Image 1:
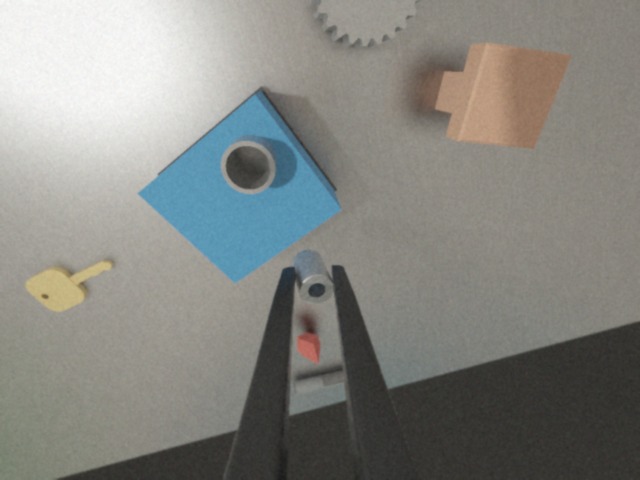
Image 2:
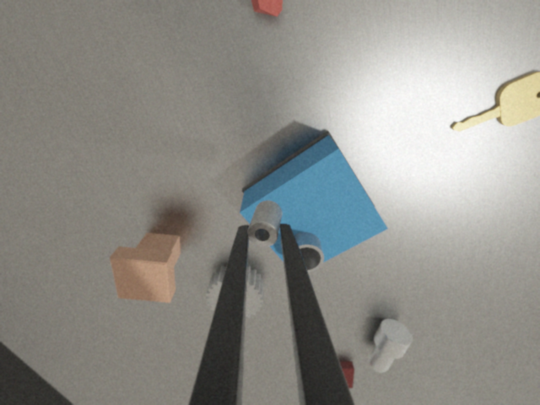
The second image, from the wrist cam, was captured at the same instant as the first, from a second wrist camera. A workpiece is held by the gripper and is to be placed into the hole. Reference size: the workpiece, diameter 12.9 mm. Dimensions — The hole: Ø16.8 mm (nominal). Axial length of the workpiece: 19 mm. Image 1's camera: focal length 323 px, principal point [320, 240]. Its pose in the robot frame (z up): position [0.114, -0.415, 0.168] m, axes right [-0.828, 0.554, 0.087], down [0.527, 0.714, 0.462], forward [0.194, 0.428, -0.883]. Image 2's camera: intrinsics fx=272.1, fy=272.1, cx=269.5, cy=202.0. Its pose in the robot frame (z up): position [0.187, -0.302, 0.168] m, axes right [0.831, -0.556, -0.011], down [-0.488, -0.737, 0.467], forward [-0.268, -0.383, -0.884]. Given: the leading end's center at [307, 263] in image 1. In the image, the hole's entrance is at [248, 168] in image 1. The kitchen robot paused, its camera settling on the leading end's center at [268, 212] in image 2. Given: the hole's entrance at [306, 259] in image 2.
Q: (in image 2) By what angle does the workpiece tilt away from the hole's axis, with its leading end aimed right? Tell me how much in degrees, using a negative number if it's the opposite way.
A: 7
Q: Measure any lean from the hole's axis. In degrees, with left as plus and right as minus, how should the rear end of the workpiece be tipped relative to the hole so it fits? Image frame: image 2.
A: -7°
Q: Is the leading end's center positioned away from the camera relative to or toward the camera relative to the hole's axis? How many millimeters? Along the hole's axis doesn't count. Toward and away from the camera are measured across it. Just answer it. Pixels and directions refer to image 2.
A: Toward, 38.8 mm
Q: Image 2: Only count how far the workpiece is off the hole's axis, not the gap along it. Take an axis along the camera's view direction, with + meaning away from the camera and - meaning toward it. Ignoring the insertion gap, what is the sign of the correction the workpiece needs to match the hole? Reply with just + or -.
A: +
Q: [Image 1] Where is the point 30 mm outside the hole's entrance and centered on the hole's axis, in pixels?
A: [237, 195]
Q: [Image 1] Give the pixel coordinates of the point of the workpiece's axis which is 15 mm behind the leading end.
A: [314, 284]
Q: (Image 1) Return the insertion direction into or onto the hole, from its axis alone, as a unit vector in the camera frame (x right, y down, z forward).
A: [-0.09, -0.46, 0.88]
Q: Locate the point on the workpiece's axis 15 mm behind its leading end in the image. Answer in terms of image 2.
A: [263, 230]
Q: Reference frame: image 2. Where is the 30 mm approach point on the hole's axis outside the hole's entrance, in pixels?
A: [312, 300]
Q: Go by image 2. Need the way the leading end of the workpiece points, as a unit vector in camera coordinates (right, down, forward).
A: [0.14, -0.47, 0.87]
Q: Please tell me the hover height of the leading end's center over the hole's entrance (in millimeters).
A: 10.8 mm
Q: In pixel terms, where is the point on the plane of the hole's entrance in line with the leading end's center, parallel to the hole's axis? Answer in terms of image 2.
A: [269, 201]
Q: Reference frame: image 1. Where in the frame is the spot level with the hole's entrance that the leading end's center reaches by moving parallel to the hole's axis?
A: [306, 250]
